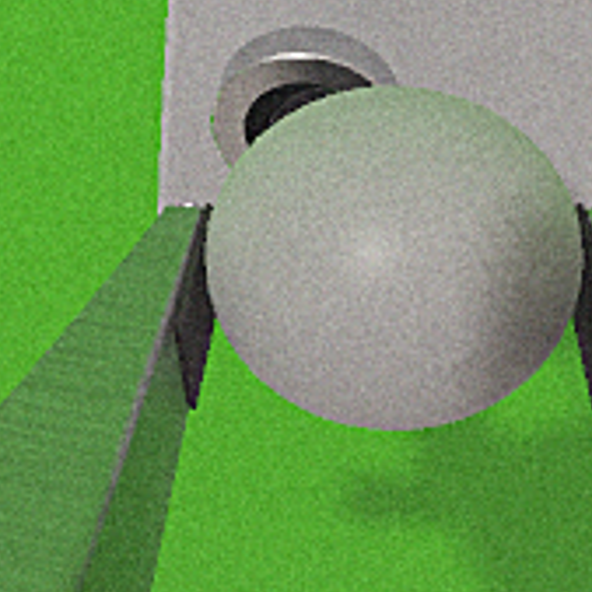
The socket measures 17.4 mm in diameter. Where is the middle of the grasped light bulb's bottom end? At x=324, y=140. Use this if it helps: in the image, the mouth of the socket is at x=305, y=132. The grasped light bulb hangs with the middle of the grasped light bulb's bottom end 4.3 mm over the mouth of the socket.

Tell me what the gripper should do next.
Swing the grasped light bulb's back end 11.8 degrees to the left and 17.5 degrees away from the viewer, pivoting on its leading end. Shift the grasped light bulb 2.8 mm to the left and 2.0 mm away from the viewer. Then guide it straight in.
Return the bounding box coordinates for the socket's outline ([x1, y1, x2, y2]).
[243, 82, 367, 179]
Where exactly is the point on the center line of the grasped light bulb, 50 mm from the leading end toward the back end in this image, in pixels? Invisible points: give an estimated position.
x=424, y=306
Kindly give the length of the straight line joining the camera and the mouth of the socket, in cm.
14.9 cm
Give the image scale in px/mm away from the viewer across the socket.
5.5
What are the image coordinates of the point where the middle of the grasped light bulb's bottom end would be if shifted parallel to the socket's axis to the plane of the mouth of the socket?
x=326, y=124
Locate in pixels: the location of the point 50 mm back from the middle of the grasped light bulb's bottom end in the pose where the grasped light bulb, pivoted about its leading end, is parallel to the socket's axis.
x=294, y=414
